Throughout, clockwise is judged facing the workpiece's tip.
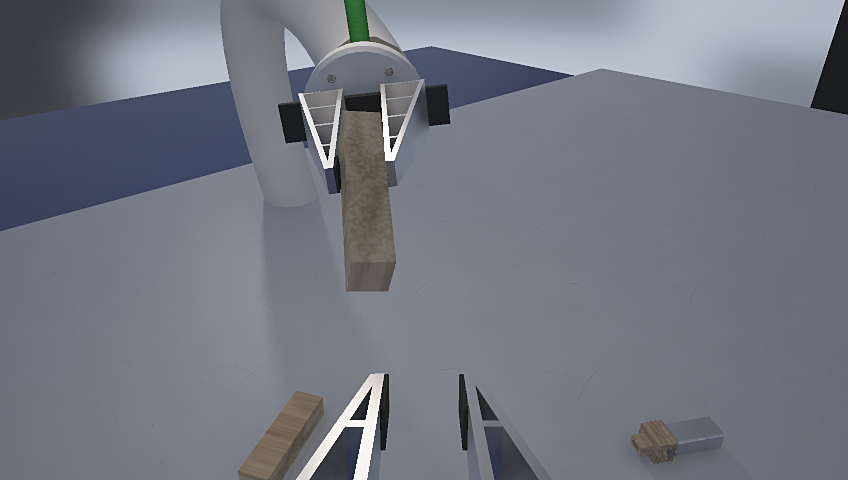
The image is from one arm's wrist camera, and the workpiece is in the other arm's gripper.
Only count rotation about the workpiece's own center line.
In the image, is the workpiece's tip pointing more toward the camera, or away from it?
Toward
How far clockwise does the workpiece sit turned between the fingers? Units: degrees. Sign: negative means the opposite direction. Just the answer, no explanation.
14
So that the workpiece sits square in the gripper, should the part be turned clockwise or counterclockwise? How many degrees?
Counterclockwise, 14°
